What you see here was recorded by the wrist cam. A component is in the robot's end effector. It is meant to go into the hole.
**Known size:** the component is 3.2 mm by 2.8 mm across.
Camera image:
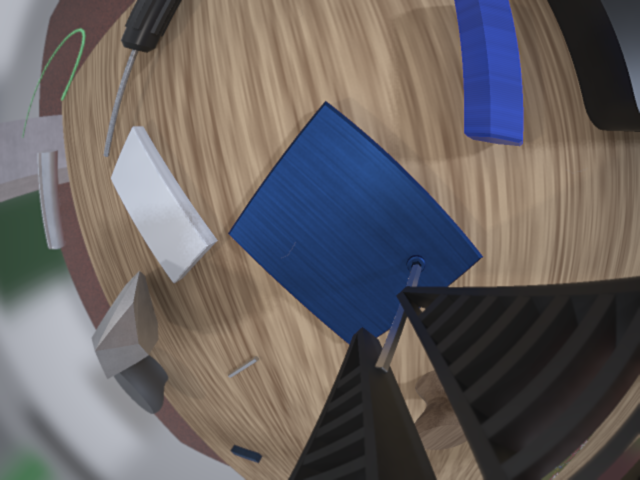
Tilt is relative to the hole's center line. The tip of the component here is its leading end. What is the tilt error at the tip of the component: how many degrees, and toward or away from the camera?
10° toward the camera
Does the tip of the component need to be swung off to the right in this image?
No.
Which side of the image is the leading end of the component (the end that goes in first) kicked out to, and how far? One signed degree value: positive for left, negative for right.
-16°
